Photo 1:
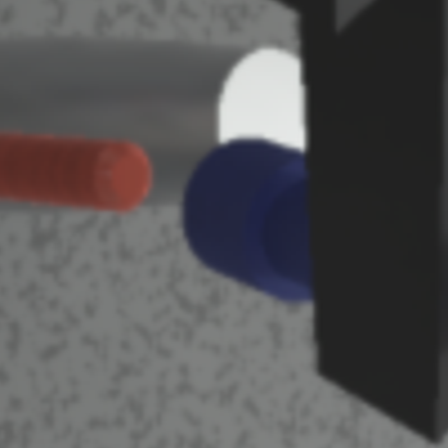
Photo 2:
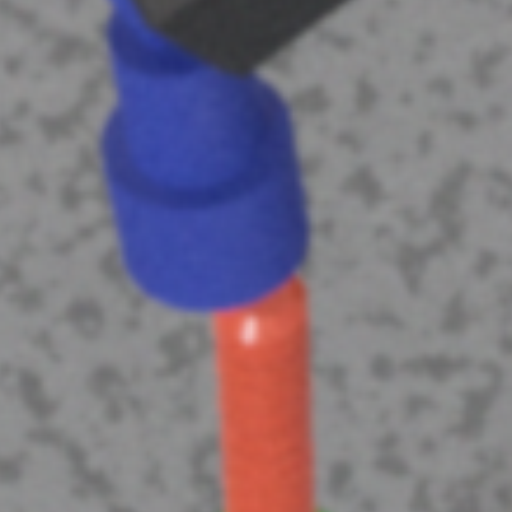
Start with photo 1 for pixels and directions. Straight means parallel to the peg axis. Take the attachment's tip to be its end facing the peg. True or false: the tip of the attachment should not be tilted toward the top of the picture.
True
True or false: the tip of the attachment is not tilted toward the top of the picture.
False
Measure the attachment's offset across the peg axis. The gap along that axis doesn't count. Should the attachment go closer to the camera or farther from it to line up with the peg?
Closer
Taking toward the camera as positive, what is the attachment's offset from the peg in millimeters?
-3 mm
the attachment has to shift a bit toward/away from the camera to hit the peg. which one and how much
toward, 3 mm
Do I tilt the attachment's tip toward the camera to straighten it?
Yes.
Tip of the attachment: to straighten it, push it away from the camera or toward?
Toward
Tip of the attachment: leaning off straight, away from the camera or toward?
Away
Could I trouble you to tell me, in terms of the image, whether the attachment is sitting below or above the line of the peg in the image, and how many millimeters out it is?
Below, 2 mm
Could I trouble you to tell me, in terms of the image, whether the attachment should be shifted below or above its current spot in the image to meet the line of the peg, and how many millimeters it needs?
Above, 2 mm
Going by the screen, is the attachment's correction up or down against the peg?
The correction is up on the screen.
